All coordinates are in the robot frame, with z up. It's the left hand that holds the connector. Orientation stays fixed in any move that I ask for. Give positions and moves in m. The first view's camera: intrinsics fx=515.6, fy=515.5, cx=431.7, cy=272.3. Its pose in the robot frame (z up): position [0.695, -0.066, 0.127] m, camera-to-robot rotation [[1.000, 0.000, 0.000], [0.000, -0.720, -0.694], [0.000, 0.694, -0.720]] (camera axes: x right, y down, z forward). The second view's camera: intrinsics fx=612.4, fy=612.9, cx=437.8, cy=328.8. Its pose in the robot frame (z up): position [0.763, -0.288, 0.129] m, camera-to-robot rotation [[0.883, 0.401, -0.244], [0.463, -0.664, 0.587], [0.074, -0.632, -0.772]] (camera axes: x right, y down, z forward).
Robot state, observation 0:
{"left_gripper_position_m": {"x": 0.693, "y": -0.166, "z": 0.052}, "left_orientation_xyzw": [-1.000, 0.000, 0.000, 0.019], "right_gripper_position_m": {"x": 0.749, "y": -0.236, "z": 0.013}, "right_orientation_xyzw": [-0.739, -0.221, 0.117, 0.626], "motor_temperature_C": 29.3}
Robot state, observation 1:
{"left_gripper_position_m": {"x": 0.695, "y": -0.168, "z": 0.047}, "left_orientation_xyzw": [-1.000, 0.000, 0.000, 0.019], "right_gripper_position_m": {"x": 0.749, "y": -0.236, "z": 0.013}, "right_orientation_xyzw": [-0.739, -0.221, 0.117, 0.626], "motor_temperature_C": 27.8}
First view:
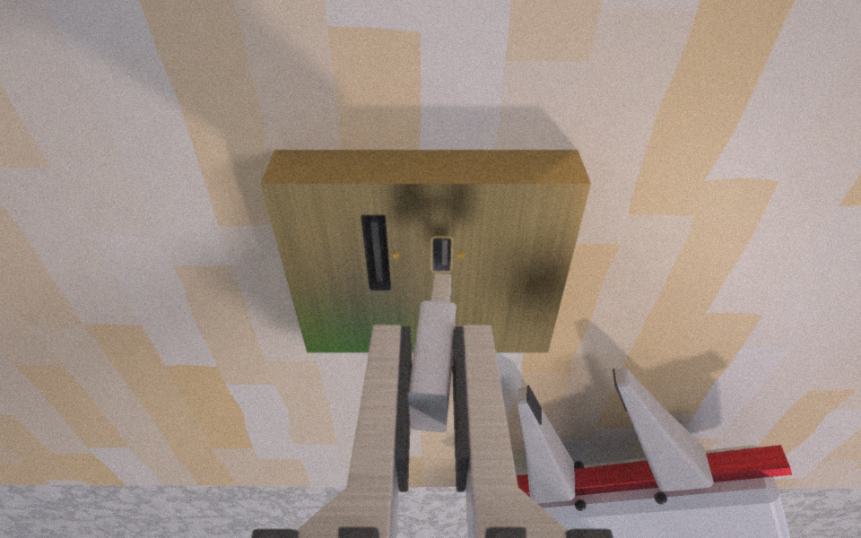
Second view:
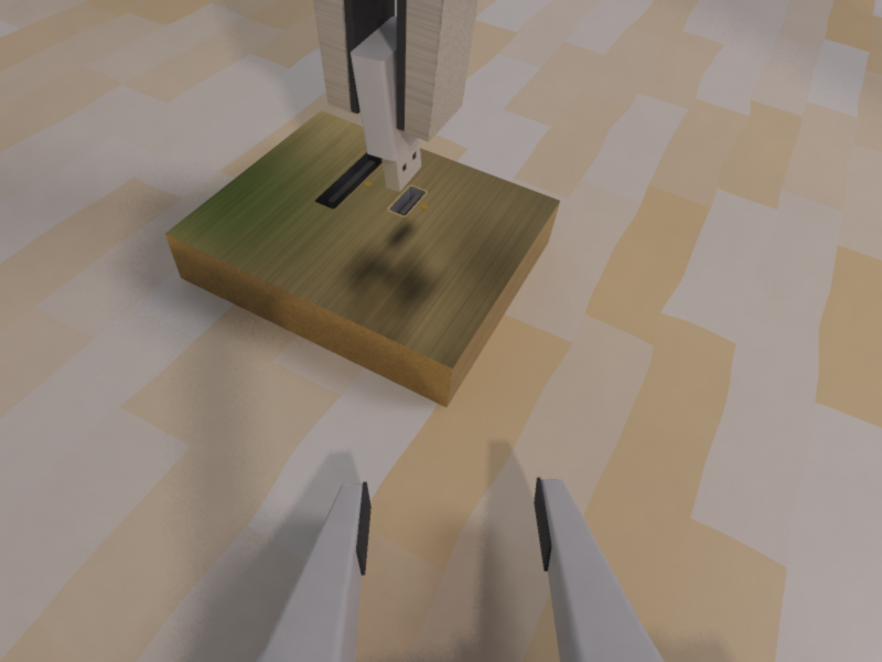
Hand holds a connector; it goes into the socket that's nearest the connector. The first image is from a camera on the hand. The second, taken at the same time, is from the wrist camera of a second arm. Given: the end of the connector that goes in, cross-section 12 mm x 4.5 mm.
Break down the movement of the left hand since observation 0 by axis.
{"x": 0.002, "y": -0.002, "z": -0.005}
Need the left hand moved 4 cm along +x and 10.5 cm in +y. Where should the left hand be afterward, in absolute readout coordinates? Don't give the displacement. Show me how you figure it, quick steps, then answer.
Now at {"x": 0.695, "y": -0.168, "z": 0.047}
Move by {"x": 0.040, "y": 0.105, "z": 0.000}
x: 0.695 + 0.040 = 0.735
y: -0.168 + 0.105 = -0.063
z: 0.047 + 0.000 = 0.047
Final answer: {"x": 0.735, "y": -0.063, "z": 0.047}
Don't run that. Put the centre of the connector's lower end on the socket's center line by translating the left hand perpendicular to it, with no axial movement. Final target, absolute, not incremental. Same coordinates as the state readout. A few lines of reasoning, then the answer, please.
Now at {"x": 0.695, "y": -0.168, "z": 0.047}
Move by {"x": 0.000, "y": 0.003, "z": 0.000}
x: 0.695 + 0.000 = 0.695
y: -0.168 + 0.003 = -0.165
z: 0.047 + 0.000 = 0.047
Final answer: {"x": 0.695, "y": -0.165, "z": 0.047}
